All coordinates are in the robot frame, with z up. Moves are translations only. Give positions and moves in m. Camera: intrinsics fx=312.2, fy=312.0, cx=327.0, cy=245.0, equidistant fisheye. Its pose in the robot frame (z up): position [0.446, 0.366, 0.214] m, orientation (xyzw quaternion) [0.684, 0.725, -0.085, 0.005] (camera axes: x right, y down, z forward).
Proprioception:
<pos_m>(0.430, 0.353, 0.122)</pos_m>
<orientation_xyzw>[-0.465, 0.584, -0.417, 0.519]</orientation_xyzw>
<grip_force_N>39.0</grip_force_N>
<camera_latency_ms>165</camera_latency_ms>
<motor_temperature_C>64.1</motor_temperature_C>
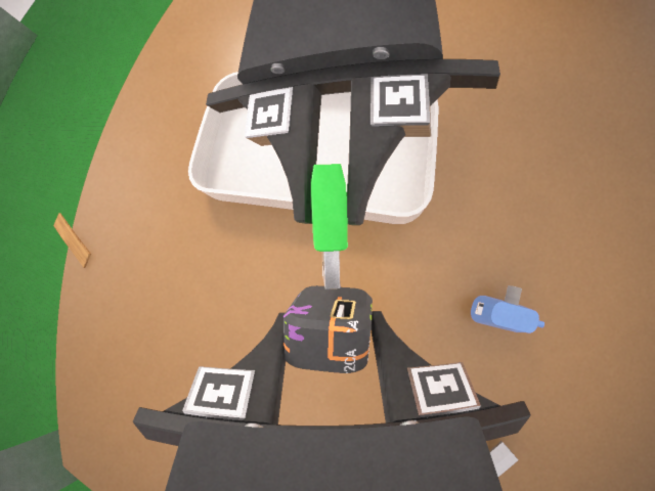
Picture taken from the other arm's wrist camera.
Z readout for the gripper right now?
0.122 m
